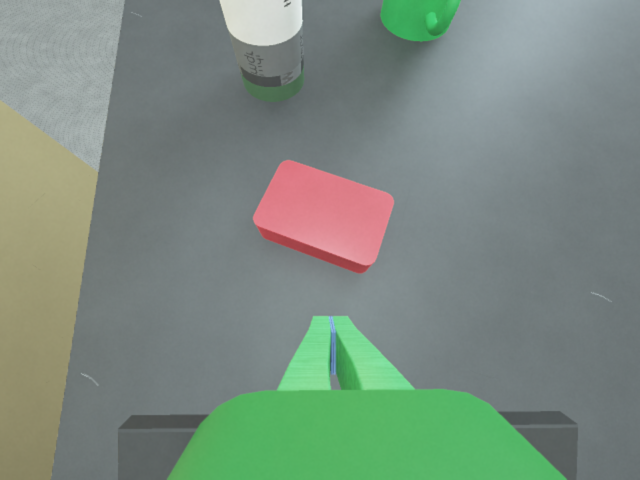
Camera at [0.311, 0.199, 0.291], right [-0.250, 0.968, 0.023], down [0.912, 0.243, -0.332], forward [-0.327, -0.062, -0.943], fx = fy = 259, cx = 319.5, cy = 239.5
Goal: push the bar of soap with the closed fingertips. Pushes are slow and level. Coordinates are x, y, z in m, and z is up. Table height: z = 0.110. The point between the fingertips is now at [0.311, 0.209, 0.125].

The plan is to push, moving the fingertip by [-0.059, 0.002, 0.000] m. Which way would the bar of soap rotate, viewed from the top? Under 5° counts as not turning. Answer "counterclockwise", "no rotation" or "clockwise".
counterclockwise
